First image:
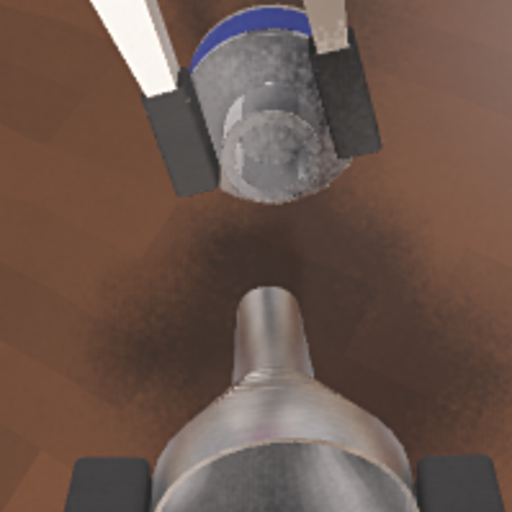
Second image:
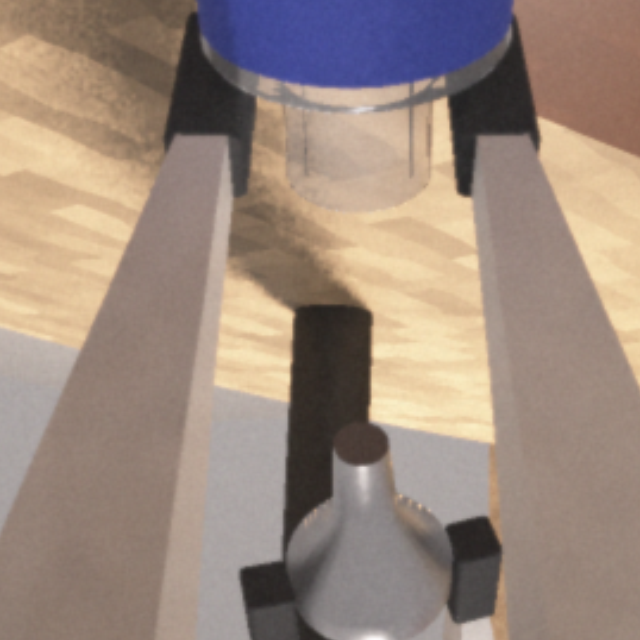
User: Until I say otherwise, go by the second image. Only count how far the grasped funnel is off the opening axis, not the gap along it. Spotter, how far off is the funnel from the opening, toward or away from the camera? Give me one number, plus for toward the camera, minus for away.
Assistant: -2.6 mm

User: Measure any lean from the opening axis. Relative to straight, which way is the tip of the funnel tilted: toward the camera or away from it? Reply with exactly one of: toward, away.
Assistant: toward

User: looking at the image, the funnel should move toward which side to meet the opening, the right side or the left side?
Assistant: the right side
